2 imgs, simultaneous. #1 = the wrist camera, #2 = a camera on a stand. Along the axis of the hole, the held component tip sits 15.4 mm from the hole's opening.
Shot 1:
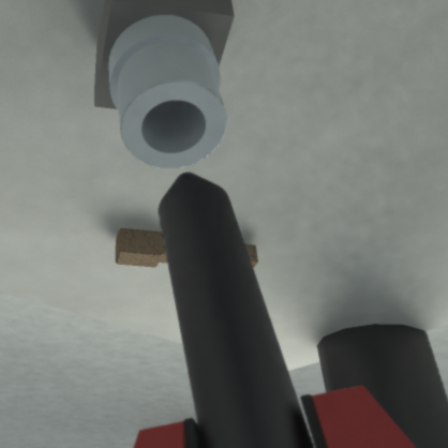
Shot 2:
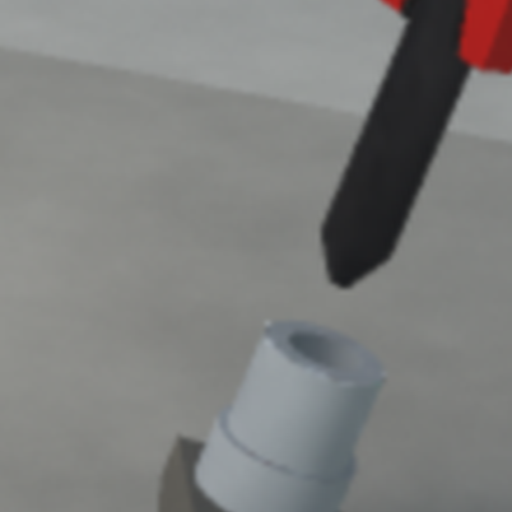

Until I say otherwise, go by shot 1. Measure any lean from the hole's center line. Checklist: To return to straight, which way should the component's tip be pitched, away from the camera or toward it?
The tip should be pitched 1.6° away from the camera.
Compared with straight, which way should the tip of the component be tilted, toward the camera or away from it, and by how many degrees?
Away from the camera, 1.6°
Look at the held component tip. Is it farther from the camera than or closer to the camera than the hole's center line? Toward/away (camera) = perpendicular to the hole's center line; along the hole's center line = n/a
farther
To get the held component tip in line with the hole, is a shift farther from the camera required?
no
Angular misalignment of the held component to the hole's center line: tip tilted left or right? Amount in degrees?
left, 1.8°
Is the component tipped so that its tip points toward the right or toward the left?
Its tip points toward the left.
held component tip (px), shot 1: (186, 180)
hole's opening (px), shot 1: (173, 127)
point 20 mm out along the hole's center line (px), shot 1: (184, 179)
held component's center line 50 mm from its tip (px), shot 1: (241, 388)
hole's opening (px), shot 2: (325, 351)
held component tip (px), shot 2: (339, 282)
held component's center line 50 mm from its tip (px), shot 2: (433, 59)
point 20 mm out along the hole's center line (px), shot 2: (363, 263)
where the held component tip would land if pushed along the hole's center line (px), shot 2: (310, 350)
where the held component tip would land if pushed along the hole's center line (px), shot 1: (178, 140)
